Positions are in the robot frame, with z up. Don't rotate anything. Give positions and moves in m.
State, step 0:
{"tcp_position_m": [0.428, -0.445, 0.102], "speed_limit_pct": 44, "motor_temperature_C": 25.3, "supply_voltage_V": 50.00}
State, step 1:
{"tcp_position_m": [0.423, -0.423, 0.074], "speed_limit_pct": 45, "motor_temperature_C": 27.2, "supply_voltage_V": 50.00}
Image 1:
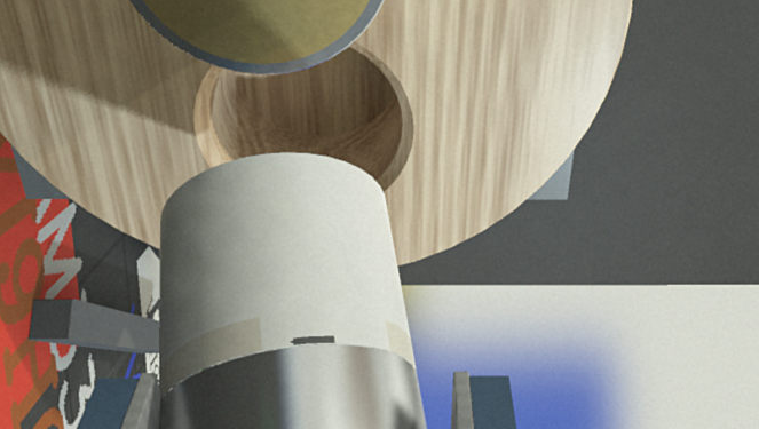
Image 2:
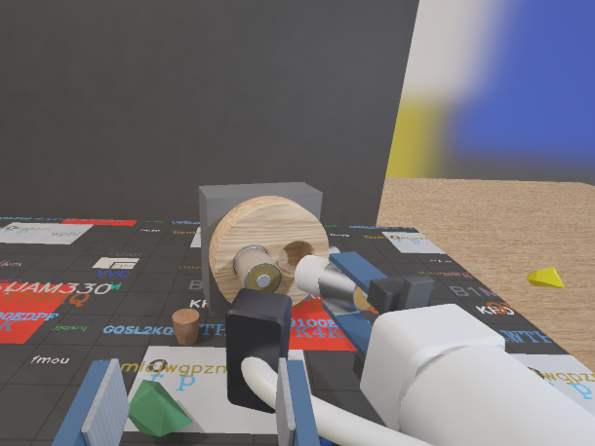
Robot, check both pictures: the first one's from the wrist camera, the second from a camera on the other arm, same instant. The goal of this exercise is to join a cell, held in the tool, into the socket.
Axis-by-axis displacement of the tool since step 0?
[-0.005, 0.022, -0.028]
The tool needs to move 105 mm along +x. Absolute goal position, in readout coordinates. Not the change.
[0.528, -0.423, 0.074]
